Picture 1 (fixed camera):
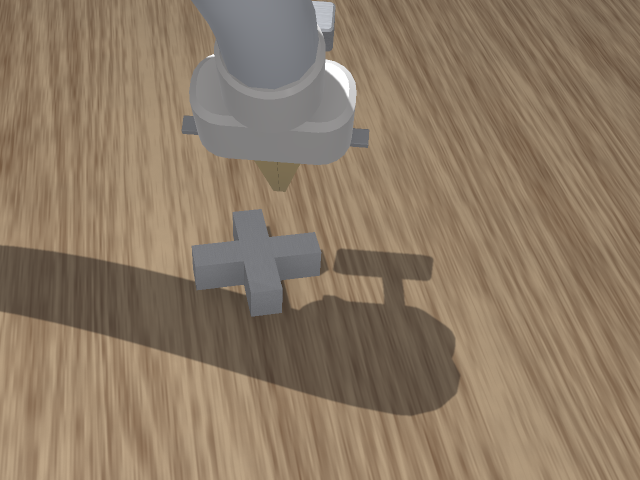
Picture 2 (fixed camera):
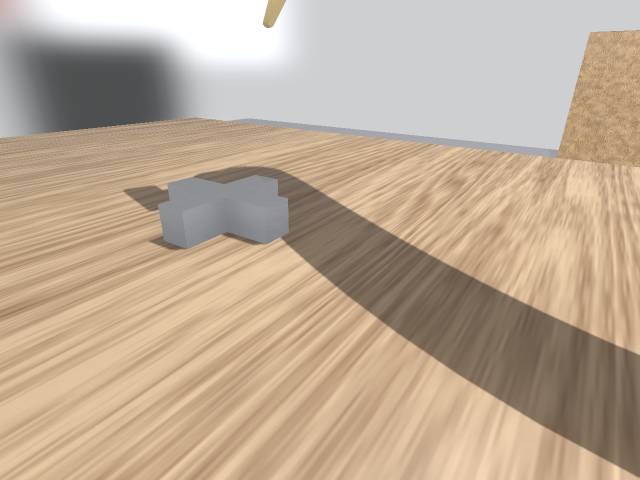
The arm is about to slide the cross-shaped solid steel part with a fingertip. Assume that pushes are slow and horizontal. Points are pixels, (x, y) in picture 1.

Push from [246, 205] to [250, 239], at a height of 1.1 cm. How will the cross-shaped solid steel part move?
It slides along with almost no turn.
